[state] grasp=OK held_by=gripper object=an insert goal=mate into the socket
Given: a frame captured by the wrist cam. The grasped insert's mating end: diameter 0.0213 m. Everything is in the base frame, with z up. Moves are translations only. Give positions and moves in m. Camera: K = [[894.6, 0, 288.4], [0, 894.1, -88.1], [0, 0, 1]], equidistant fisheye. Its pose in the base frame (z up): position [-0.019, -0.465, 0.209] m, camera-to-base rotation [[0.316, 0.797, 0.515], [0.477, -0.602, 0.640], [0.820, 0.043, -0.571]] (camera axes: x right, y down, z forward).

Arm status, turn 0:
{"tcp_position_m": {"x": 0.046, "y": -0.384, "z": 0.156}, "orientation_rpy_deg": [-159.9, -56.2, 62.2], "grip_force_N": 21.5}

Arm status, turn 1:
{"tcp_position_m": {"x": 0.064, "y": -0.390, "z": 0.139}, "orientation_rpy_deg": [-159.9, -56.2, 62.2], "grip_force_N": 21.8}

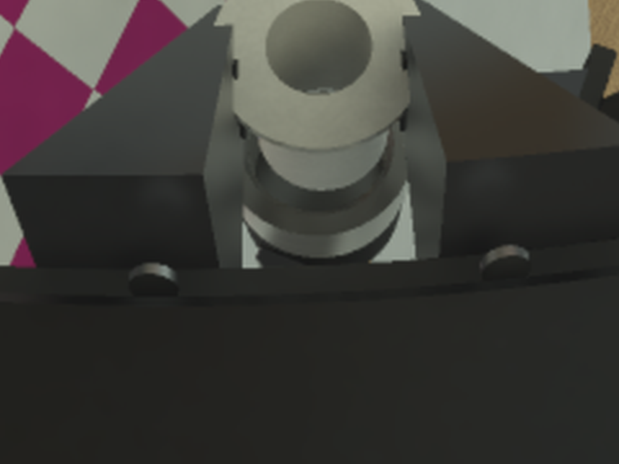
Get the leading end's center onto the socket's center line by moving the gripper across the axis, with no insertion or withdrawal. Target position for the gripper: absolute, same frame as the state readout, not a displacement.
{"x": 0.062, "y": -0.388, "z": 0.137}
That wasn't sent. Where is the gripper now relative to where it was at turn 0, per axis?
{"x": 0.018, "y": -0.006, "z": -0.017}
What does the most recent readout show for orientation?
[-159.9, -56.2, 62.2]
